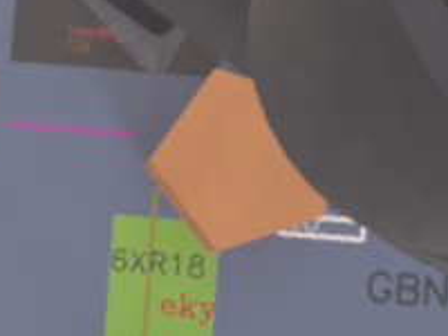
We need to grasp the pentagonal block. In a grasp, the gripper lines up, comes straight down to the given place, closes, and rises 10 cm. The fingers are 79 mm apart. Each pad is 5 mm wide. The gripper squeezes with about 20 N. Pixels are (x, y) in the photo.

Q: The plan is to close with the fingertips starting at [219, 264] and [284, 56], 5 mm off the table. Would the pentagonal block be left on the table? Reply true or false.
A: false
